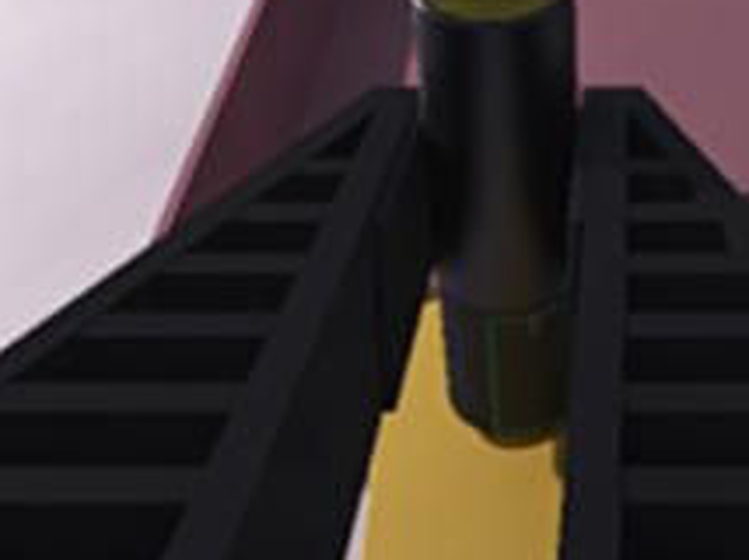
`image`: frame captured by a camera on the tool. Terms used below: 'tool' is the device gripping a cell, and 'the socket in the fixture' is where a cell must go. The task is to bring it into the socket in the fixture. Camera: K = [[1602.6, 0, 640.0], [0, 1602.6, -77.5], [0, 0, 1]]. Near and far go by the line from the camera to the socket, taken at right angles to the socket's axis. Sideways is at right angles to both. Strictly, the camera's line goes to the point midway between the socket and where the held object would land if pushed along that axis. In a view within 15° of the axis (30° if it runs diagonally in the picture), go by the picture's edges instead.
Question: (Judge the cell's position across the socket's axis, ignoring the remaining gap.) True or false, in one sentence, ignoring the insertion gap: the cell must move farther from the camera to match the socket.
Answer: True, it must move farther from the camera.

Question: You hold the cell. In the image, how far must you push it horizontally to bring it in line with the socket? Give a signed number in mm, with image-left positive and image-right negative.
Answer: -2 mm

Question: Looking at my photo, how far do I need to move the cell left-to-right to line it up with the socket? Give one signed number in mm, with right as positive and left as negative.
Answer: +2 mm

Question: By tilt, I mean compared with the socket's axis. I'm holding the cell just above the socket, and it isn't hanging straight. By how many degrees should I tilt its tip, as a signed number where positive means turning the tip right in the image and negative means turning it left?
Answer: 19°

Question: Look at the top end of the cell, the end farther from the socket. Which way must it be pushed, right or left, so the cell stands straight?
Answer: Left

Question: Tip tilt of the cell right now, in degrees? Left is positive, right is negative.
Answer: +19°

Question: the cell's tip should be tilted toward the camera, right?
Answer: yes

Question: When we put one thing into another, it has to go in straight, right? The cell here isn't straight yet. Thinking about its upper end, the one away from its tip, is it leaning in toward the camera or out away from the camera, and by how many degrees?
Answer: In toward the camera, 11 degrees.
